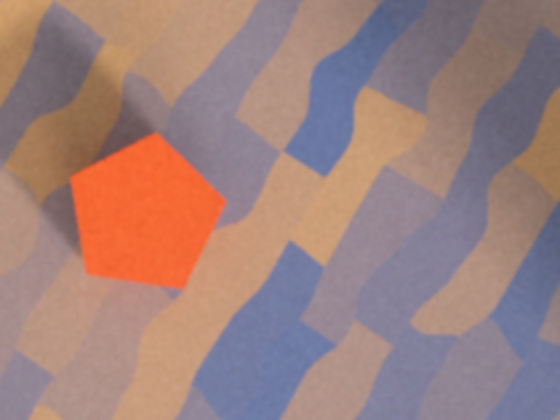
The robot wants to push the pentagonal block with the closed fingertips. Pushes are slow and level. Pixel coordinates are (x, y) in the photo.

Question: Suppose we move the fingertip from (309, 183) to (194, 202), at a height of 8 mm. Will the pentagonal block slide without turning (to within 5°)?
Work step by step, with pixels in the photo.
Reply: In the photo, it goes mostly left.
The center of mass is at (140, 211).
The push's line passes through the center of mass.
Pushing left, through the center of mass, slides it with almost no turn.
Answer: Yes.
